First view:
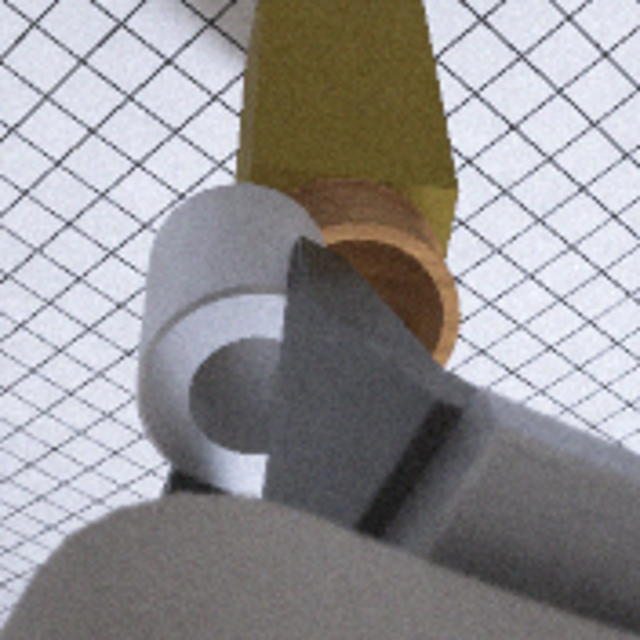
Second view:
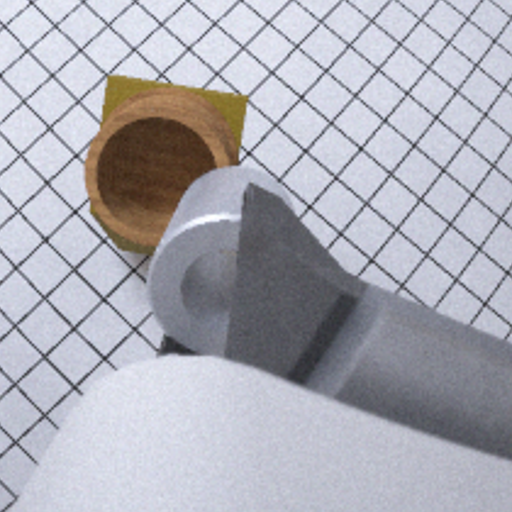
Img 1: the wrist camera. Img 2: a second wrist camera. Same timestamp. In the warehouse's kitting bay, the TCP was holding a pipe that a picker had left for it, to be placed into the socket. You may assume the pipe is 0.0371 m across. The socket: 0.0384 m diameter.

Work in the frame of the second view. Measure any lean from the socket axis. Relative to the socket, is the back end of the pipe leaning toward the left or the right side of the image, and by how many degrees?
Toward the left side, 2 degrees
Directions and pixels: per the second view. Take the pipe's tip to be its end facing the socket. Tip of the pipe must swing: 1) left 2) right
1
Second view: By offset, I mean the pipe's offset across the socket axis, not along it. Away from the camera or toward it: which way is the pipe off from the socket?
away
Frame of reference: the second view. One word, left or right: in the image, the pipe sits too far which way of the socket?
right
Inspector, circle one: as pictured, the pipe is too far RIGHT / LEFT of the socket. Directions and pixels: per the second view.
Right
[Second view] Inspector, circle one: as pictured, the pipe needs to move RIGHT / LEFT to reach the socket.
Left
